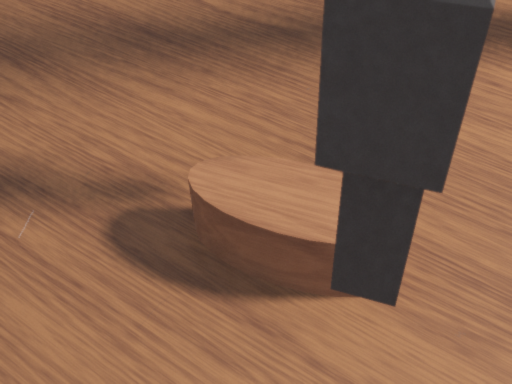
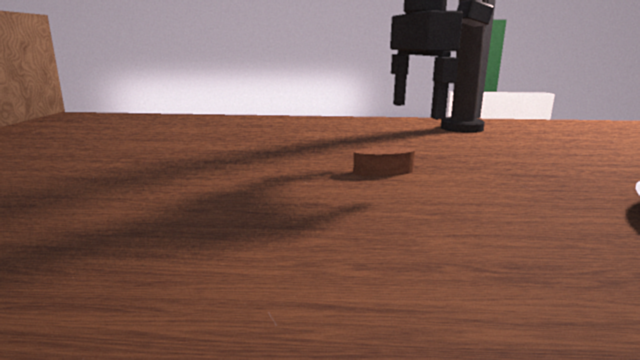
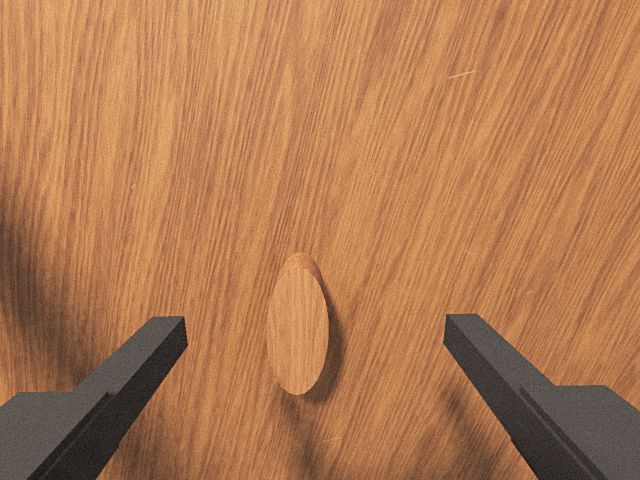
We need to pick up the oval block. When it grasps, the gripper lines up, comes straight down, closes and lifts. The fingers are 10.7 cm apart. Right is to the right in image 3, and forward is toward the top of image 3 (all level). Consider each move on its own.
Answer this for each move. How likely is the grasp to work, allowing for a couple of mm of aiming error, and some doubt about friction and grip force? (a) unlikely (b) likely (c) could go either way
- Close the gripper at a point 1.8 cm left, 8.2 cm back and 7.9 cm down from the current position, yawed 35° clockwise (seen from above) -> a
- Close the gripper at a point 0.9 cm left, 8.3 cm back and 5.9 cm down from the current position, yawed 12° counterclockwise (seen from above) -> a
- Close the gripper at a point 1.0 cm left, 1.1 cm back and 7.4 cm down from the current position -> b
